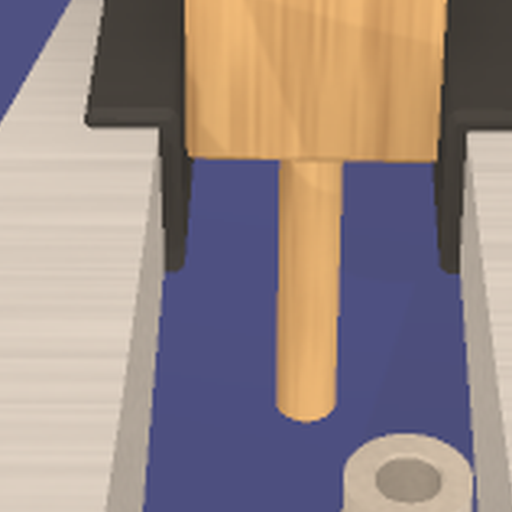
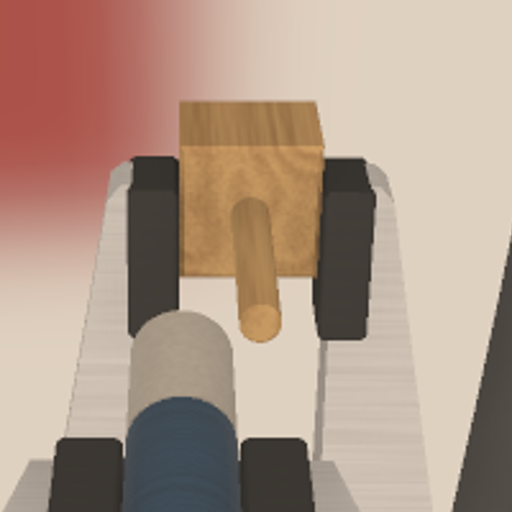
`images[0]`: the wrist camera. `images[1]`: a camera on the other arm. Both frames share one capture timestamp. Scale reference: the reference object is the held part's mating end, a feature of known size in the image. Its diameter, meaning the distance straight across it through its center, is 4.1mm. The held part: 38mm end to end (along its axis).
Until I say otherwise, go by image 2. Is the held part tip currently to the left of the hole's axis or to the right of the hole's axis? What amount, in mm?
7.4 mm right
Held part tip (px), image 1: (305,407)
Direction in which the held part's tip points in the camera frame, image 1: [-0.03, 0.85, 0.52]
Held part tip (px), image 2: (260,326)
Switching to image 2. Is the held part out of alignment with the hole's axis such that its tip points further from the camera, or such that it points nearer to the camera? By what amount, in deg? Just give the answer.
2° further
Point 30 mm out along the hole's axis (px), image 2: (181,224)
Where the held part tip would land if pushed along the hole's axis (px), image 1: (304,477)
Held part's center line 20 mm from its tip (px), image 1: (311,162)
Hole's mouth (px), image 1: (408,477)
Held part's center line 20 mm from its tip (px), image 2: (252,233)
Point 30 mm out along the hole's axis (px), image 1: (426,121)
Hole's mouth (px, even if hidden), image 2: (181,357)
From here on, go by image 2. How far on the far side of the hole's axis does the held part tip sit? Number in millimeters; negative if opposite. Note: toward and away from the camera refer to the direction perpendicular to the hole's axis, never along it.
0.5
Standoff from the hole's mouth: 6.4 mm
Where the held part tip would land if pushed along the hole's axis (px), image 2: (263,358)
